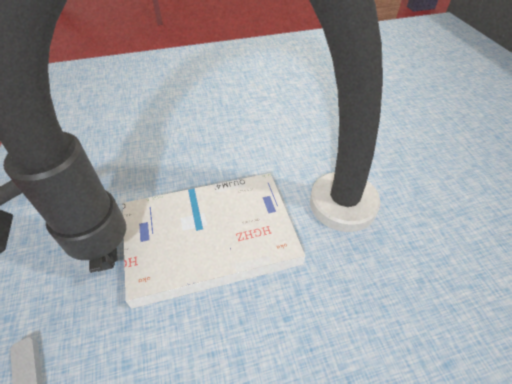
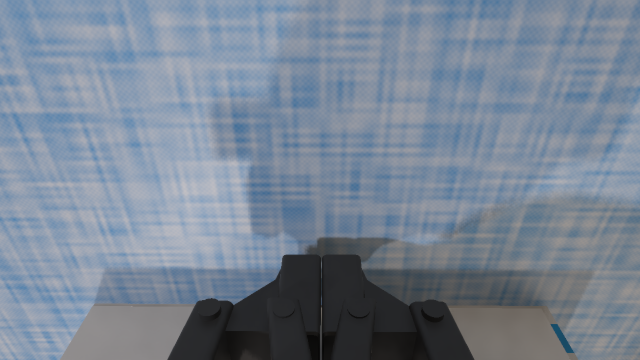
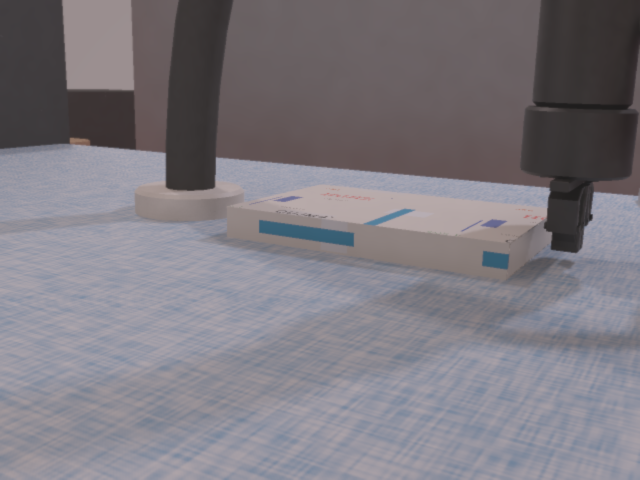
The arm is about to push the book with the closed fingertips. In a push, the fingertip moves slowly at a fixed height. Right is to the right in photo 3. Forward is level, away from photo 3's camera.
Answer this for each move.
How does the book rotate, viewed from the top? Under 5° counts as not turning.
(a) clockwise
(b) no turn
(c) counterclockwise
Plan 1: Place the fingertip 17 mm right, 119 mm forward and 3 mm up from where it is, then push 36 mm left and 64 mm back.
a
